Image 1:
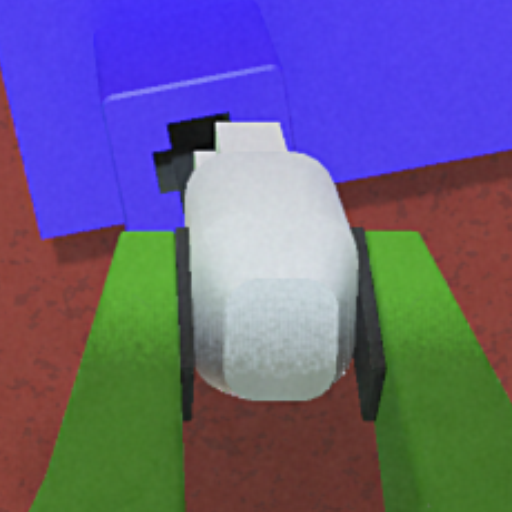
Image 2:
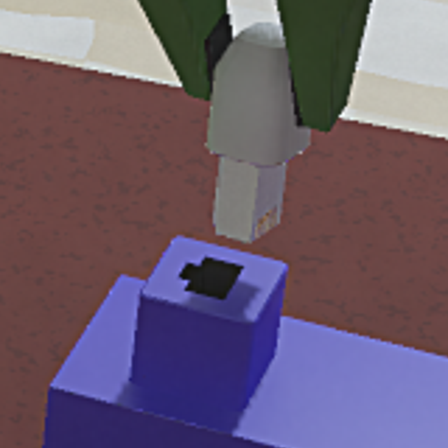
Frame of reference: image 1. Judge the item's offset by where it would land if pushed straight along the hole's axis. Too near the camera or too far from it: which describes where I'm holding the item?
Too near the camera.
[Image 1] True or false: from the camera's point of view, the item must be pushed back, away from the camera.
True
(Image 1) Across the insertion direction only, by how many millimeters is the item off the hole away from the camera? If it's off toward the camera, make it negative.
-3.2 mm
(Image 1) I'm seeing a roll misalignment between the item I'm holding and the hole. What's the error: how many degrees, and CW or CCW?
10° CW
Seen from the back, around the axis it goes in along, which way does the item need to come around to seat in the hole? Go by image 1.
Counterclockwise
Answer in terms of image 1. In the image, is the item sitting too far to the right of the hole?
Yes
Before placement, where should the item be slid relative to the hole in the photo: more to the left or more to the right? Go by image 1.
It should be slid more to the left.
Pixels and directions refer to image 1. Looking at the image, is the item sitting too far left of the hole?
No
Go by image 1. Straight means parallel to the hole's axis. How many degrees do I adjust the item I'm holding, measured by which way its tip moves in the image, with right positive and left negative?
-2°
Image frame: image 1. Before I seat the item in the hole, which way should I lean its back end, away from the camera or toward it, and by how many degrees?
Away from the camera, by 9 degrees.
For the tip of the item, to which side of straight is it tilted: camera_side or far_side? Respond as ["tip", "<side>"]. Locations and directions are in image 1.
["tip", "far_side"]
